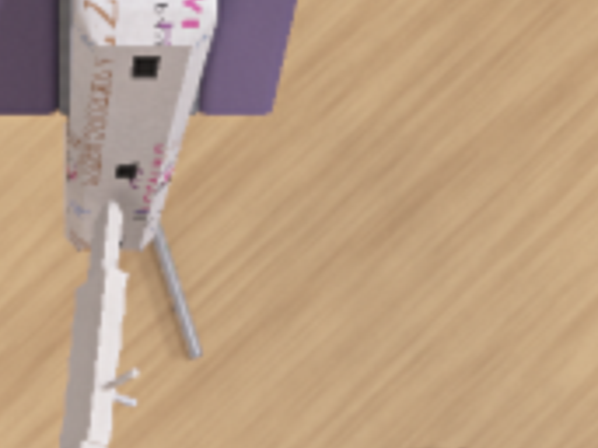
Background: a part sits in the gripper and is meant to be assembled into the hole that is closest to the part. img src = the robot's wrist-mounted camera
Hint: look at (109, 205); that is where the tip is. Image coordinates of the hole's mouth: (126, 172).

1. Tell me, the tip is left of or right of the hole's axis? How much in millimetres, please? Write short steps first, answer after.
Tip at (109, 205), hole at (126, 172)
Gap along the axis ≈ 4.3 mm
Pushed straight in, it lands at (109, 171)
Its miss has a component of 17.0 px left
Scale that way ≈ 7.58 px/mm
Offset = 17.0 / 7.58 = 2.2 mm
Answer: left, 2.2 mm

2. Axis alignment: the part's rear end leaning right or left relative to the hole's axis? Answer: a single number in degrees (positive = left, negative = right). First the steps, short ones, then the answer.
Tip at (109, 205)
30 mm back along its center line: (86, 425)
If it were straight, that would be at (108, 436)
The difference has a component of 21.5 px left
At about 7.53 px/mm, that's 21.5 / 7.53 = 2.9 mm
Its rear end leans asin(2.9 / 30) = 6° that way, so its tip points right
Answer: 6

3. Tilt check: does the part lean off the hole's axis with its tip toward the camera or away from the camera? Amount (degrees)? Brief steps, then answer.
If it were straight, the part would be seen about 71° from end-on
It's seen about 60° from end-on
Its rear end leans 71 - 60 = 11° toward the camera, so its tip points away from the camera
Answer: away, 11°

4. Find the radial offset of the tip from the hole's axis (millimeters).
2.3 mm
